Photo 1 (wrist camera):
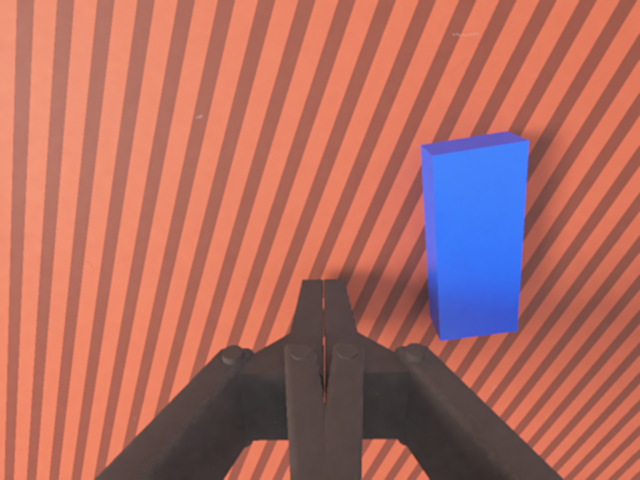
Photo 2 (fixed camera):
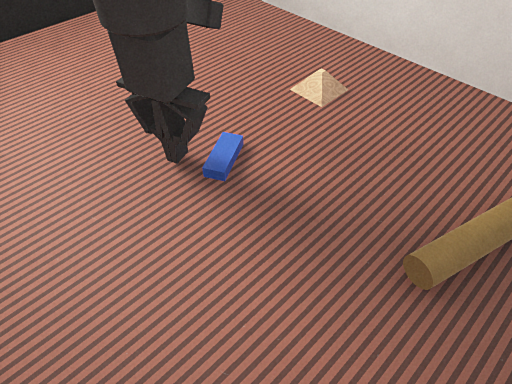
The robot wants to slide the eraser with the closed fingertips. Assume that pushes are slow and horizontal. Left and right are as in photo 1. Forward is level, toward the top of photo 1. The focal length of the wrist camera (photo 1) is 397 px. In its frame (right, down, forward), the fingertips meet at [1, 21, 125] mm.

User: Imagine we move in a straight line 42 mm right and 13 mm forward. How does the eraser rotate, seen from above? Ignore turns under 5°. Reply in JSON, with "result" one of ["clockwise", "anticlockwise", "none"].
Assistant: {"result": "anticlockwise"}
